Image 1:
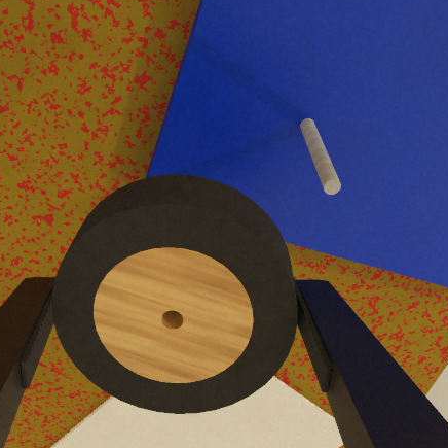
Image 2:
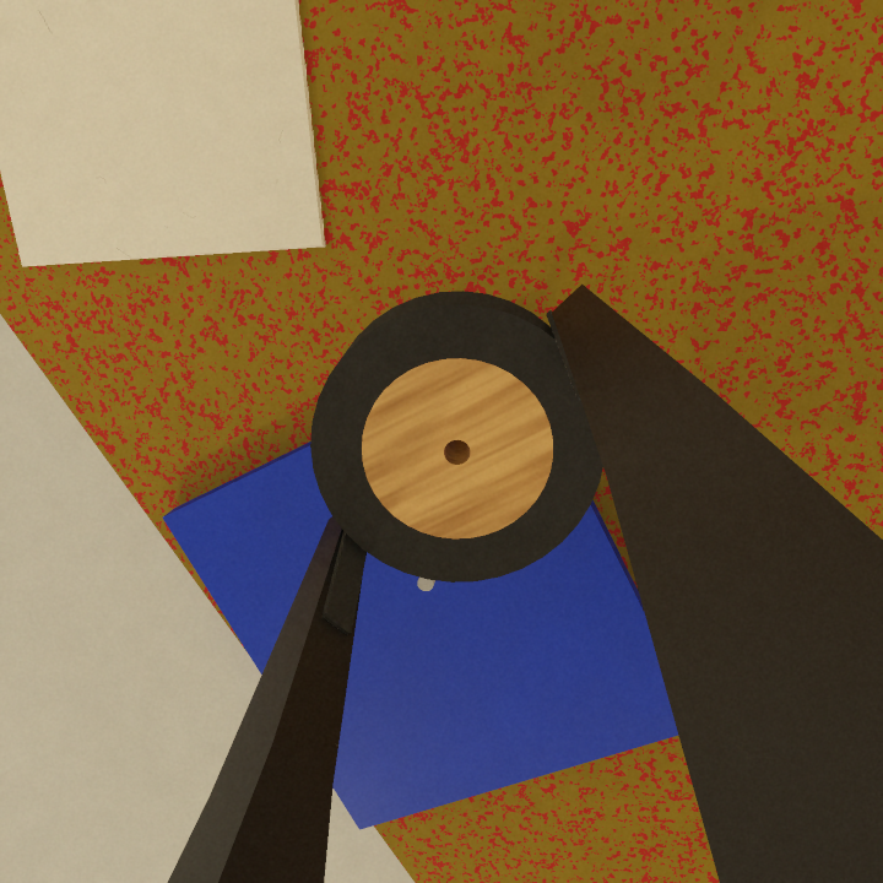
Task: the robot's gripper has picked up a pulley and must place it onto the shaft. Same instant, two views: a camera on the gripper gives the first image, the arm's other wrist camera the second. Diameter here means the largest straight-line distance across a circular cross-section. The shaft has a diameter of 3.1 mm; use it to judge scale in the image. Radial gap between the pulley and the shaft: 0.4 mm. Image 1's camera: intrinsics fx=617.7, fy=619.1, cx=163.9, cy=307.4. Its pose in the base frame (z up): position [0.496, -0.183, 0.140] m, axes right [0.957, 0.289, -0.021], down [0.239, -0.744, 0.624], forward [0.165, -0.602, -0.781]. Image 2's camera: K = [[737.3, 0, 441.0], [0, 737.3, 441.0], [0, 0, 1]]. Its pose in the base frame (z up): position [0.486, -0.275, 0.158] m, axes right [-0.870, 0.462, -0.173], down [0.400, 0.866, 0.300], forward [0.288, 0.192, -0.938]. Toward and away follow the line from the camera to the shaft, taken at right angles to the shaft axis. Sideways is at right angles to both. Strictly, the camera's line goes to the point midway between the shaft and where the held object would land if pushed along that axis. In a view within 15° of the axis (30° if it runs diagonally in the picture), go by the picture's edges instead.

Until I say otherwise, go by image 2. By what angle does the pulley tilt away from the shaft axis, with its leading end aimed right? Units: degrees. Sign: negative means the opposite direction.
-8
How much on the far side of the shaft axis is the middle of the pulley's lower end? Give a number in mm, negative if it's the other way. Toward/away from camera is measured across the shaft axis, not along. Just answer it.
-33.3
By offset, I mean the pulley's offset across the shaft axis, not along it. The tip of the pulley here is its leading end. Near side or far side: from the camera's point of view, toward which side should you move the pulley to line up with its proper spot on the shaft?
Far side
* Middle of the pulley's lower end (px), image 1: (179, 279)
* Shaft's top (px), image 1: (332, 187)
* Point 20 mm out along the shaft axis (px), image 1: (356, 246)
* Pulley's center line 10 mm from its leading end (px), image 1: (174, 305)
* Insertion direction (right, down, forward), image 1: [0.02, -0.62, 0.78]
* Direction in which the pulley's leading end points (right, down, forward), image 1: [0.11, -0.52, 0.85]
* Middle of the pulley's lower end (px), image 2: (457, 422)
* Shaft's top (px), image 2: (425, 583)
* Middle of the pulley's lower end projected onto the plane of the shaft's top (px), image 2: (460, 416)
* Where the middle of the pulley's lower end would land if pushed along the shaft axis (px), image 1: (179, 269)
